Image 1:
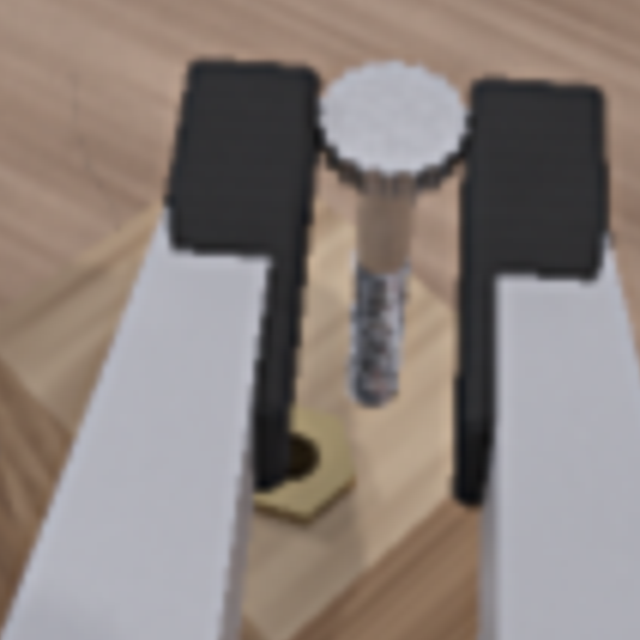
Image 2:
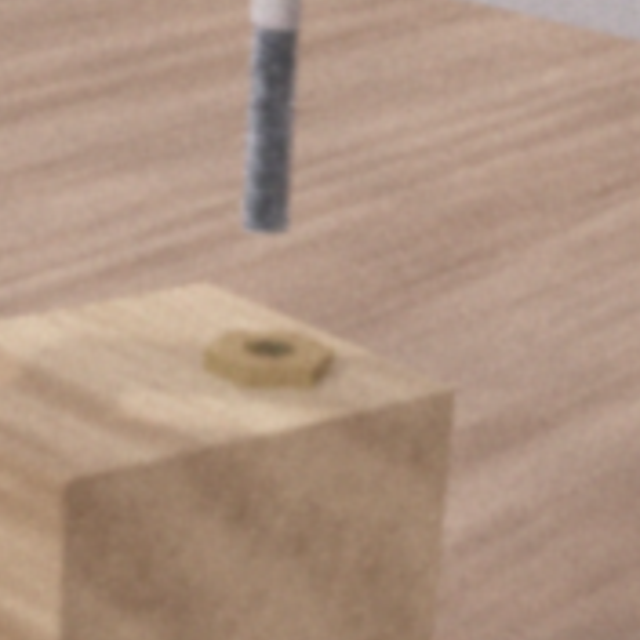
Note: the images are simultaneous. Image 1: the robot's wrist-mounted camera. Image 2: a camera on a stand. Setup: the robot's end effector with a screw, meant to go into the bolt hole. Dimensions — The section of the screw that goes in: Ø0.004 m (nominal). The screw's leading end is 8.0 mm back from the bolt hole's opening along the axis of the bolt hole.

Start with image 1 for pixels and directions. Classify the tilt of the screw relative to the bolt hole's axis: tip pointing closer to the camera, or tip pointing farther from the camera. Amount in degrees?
Closer, 1°

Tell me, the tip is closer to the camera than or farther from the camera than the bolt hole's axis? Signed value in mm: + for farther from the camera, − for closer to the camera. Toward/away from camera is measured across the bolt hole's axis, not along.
1

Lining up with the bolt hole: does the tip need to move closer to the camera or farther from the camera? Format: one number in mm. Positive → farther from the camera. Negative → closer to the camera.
-1

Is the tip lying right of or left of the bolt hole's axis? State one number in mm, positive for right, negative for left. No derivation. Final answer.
6

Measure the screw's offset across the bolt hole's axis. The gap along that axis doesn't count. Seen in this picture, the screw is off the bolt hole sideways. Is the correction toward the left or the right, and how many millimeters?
Toward the left, 6 mm
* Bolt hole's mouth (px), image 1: [293, 456]
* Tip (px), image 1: [372, 388]
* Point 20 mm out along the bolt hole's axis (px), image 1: [293, 309]
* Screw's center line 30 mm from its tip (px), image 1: [392, 126]
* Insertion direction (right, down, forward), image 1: [-0.02, 0.69, 0.72]
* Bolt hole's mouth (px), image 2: [269, 348]
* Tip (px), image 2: [265, 229]
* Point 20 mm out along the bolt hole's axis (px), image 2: [286, 103]
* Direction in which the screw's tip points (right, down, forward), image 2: [-0.08, 0.94, 0.32]
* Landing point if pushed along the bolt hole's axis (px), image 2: [259, 323]
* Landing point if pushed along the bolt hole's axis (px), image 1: [368, 443]

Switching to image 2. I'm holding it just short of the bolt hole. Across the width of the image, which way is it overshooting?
To the left.

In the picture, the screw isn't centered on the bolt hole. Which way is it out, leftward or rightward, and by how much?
Leftward, 1 mm
